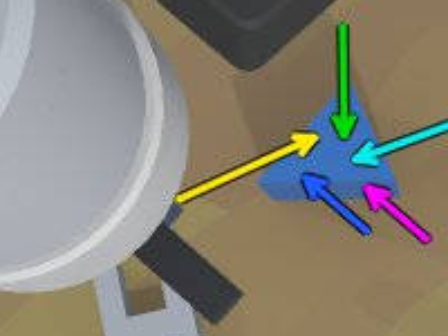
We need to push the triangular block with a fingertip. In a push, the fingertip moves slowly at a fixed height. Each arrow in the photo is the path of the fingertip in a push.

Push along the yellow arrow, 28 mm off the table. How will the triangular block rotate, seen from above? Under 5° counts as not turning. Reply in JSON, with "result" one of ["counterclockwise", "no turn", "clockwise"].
{"result": "no turn"}
